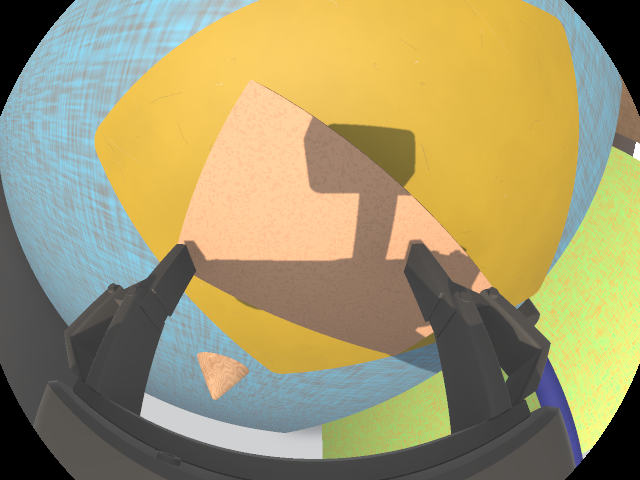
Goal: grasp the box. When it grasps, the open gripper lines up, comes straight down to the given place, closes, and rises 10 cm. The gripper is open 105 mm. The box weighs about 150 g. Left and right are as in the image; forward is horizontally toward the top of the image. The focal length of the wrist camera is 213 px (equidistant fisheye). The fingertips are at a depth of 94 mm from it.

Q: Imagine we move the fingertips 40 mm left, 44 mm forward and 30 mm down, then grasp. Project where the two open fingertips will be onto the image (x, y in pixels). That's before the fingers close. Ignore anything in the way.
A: (147, 166) and (322, 146)

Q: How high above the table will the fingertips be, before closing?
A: 6 mm

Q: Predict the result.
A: A finger hits the box on the way in.

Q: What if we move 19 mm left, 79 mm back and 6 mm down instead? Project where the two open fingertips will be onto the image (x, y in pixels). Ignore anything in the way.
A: (213, 332) and (350, 338)

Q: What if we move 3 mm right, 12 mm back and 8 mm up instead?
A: (198, 286) and (412, 287)

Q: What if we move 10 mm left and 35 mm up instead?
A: (142, 308) and (412, 321)
